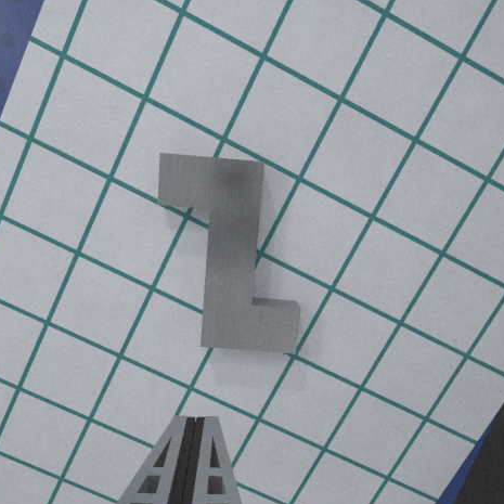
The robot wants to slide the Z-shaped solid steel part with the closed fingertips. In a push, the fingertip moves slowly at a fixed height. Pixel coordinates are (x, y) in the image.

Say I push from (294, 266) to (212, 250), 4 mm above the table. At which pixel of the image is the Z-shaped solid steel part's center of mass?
(231, 255)

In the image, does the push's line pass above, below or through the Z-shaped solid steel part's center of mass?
Through it

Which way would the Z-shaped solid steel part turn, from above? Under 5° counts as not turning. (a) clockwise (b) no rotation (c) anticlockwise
b
